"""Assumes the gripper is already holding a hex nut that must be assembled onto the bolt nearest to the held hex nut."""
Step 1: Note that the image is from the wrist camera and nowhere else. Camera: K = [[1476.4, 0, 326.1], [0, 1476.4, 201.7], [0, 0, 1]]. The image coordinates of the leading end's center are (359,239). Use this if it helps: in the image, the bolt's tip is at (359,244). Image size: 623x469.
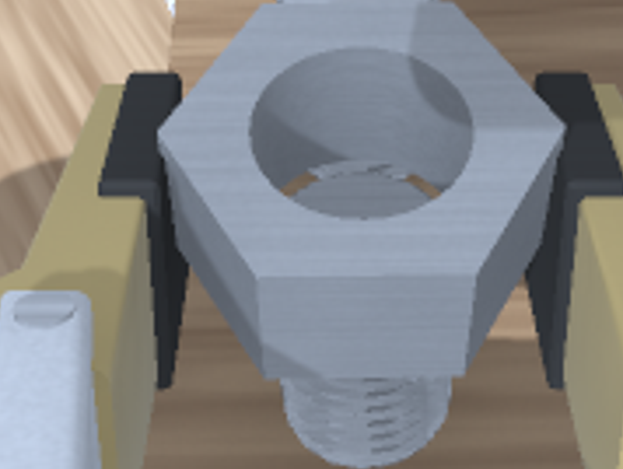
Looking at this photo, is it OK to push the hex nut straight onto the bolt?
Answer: Not yet. Tilt the hex nut's rear end 2° to the left, pivoting on its leading end. Then slide it straight on.
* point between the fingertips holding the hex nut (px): (356,169)
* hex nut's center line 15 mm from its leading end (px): (361,143)
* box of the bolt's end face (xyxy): [269, 173, 449, 321]
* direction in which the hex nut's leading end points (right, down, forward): [0.01, 0.61, 0.80]
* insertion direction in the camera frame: [0.04, 0.59, 0.80]
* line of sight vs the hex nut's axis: 36°
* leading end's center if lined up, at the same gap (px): (359,239)
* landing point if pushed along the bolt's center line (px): (359,244)
